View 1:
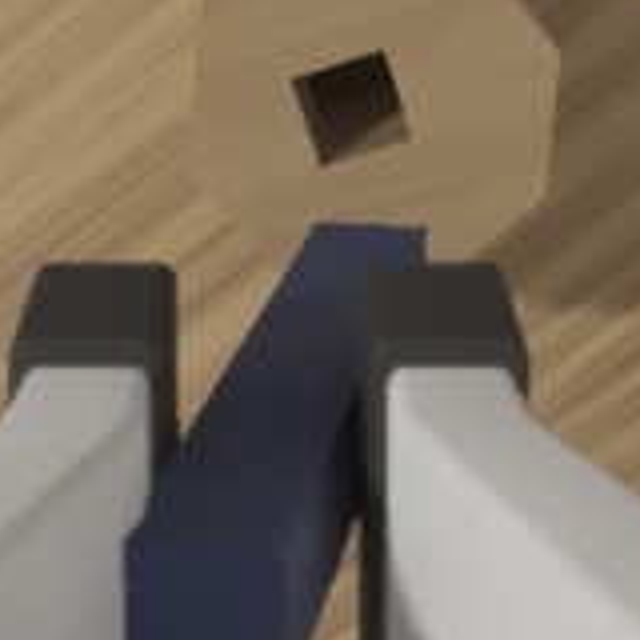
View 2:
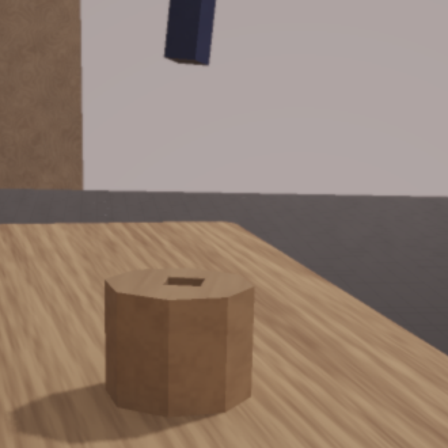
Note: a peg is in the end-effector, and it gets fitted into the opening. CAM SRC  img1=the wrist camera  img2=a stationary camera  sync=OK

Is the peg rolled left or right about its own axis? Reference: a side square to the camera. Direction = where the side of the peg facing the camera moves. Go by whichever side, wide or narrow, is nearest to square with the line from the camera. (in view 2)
Left
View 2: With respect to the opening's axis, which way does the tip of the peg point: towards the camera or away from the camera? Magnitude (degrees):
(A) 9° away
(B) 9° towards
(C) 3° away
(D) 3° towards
B
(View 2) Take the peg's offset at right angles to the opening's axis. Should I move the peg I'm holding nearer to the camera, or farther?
I should move it nearer.
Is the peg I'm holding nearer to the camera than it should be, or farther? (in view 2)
It's farther than it should be.
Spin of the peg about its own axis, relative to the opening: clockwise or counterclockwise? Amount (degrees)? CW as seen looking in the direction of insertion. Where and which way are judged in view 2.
Clockwise, 18°
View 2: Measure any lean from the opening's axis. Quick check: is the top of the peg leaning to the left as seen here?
No.
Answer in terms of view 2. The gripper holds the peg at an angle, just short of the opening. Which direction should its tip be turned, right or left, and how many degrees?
Right, 5 degrees
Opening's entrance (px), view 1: (353, 110)
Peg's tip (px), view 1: (371, 277)
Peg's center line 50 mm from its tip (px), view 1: (253, 519)
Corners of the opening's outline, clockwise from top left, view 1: (292, 80), (384, 50), (413, 140), (321, 169)
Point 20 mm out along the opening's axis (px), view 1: (360, 159)
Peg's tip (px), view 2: (186, 61)
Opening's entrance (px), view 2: (183, 281)
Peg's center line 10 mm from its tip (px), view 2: (190, 20)
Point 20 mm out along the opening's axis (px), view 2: (184, 205)
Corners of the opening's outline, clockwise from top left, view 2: (167, 276), (204, 278), (200, 286), (162, 284)
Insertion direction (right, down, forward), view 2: [-0.04, 0.96, 0.29]
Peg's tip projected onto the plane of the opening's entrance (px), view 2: (183, 280)
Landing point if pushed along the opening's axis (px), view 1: (347, 112)
